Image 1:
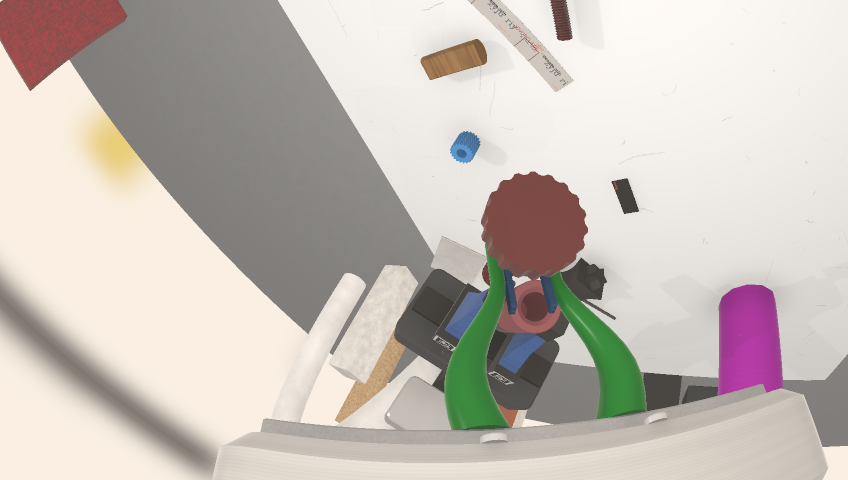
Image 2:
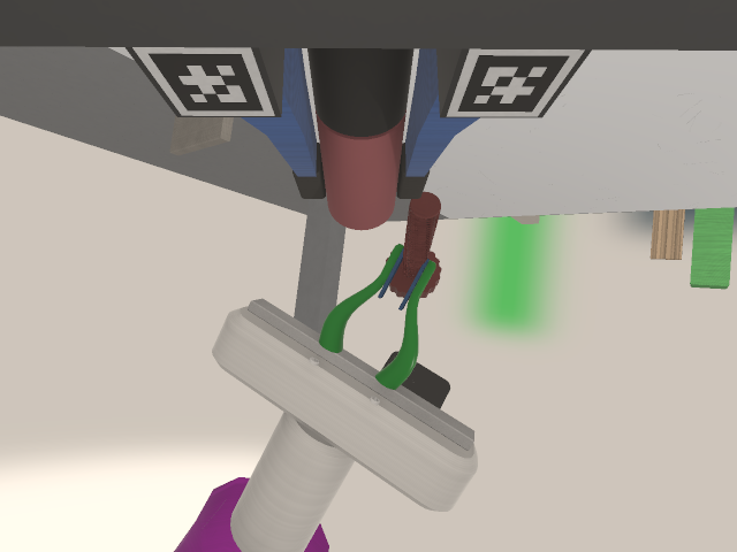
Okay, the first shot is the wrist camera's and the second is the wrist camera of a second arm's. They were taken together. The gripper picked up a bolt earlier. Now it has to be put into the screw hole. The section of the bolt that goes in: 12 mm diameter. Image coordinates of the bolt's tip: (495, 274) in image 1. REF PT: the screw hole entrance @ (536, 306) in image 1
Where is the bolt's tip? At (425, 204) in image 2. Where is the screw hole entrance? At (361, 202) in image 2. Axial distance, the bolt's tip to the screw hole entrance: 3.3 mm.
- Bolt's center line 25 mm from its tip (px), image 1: (506, 260)
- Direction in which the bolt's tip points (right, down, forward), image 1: [0.00, 0.28, 0.96]
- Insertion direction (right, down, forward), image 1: [0.00, 0.21, 0.98]
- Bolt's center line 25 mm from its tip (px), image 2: (419, 236)
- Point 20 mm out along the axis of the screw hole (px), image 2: (361, 231)
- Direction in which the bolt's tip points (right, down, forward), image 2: [-0.02, -0.38, -0.92]
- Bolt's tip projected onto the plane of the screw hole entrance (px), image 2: (426, 199)
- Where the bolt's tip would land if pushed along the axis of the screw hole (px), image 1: (493, 275)
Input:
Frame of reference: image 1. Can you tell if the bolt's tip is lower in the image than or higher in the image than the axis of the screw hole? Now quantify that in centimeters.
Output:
1.41 cm higher
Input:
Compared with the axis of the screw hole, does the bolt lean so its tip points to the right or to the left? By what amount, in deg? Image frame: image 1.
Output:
0.1° right
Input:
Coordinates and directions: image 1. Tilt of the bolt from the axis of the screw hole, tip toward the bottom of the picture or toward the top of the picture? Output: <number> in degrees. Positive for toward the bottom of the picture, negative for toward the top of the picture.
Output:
3.9
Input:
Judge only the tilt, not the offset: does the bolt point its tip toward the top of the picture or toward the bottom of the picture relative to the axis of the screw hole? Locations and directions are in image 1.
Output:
Down
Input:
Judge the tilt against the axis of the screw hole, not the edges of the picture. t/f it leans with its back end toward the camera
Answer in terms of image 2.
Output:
false
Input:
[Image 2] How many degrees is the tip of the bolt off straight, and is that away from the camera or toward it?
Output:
3.4°, toward the camera
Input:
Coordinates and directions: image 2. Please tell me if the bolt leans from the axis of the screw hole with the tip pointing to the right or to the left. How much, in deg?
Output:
1.7° left
